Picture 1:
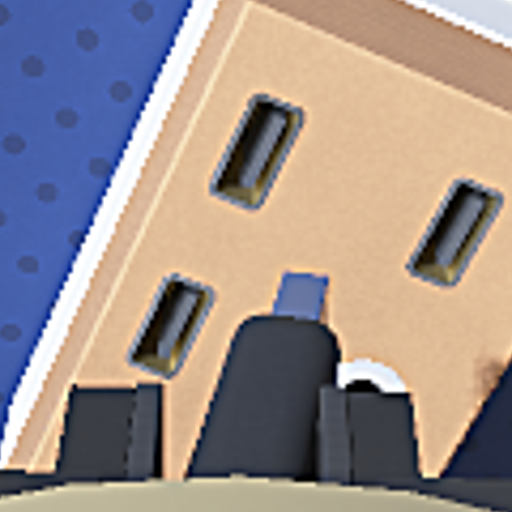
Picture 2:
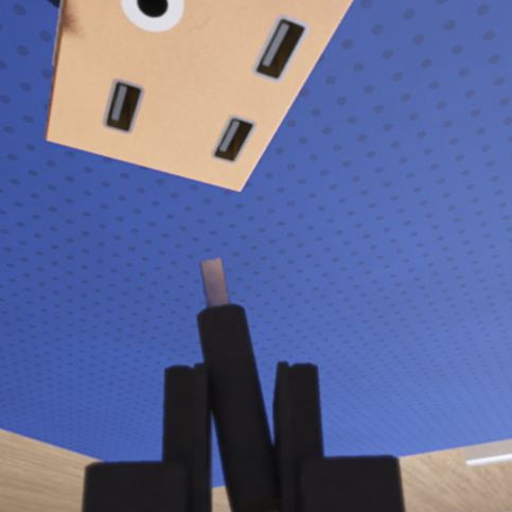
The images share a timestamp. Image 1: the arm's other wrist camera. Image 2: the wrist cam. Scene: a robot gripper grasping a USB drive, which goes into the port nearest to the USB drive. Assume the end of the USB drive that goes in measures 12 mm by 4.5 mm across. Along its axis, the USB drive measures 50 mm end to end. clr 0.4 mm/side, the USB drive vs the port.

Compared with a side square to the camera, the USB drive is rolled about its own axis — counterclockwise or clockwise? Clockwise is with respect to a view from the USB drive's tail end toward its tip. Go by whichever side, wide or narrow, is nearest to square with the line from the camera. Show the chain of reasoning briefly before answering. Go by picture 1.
Across its tip, its midline runs from [281, 324] to [327, 329]
Square to the camera, that would run from [281, 320] to [327, 332]
So it's rolled about 11° counterclockwise
=> Counterclockwise
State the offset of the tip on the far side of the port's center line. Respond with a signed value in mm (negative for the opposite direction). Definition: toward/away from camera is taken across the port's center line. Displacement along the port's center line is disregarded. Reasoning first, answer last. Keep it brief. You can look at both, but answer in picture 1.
Picture 1: tip at [304, 326], port at [256, 152]
Picture 2: tip at [212, 275], port at [233, 140]
Let g be the gap along the axis, d the offset away from picture 1's camera, and s the offset to the right in picture 1
s ≈ 4.9 mm
In picture 1 it looks 16.4 mm out along the axis: 0.43 g + 0.9 d - 0.03 s = 16.4
In picture 2 it looks 26.1 mm out along the axis: 0.72 g - 0.7 d + 0.03 s = 26.1
Solving: g = 36.8 mm, d = 0.8 mm
=> 0.8
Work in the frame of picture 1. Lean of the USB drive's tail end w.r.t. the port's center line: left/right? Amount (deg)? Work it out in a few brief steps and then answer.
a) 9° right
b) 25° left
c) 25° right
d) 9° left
Tip at [304, 326]
20 mm back along its center line: [271, 446]
If it were straight, that would be at [308, 449]
The difference has a component of 37.0 px left
At about 11.71 px/mm, that's 37.0 / 11.71 = 3.2 mm
Its tail end leans asin(3.2 / 20) = 9° that way, so its tip points right
=> d
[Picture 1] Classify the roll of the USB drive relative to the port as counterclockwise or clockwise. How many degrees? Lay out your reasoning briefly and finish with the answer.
Across its tip, its midline runs from [281, 324] to [327, 329]
Matched to the port, that would run from [283, 316] to [325, 336]
So it's rolled about 22° counterclockwise
=> Counterclockwise, 22°
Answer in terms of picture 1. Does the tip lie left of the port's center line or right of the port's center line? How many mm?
Right, 4.9 mm
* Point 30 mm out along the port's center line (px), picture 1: [253, 285]
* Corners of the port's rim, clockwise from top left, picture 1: [258, 97], [300, 115], [254, 206], [213, 190]
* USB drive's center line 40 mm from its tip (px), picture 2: [246, 457]
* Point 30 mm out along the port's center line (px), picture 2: [235, 249]
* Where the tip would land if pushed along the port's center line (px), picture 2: [211, 139]
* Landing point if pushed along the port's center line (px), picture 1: [299, 158]
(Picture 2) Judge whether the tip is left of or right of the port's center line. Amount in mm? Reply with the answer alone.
Left, 4.9 mm
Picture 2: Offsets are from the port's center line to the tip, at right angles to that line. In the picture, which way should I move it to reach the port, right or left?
right
